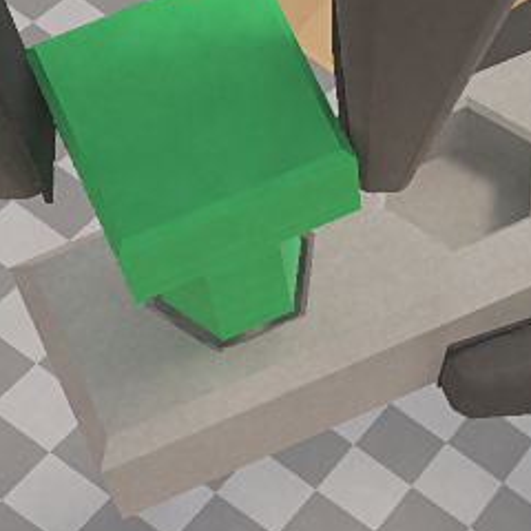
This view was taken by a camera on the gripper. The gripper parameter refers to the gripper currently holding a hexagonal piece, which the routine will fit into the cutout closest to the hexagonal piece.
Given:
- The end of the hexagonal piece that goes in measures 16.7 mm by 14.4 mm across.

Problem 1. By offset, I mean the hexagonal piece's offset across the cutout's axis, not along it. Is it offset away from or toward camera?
Toward
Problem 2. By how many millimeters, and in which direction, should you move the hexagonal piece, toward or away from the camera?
1.8 mm away from the camera
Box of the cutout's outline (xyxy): [153, 200, 307, 341]
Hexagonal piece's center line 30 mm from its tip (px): (197, 136)
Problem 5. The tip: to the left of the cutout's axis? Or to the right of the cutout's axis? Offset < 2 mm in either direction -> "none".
none
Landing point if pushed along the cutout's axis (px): (235, 282)
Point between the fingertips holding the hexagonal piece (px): (200, 160)
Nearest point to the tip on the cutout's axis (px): (227, 258)
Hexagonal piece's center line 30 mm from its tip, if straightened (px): (191, 112)
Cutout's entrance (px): (230, 269)
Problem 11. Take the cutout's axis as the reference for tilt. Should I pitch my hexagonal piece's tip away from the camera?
No.
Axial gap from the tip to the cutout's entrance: 0.25 cm
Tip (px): (232, 271)
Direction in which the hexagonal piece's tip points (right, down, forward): [0.00, 0.27, 0.96]
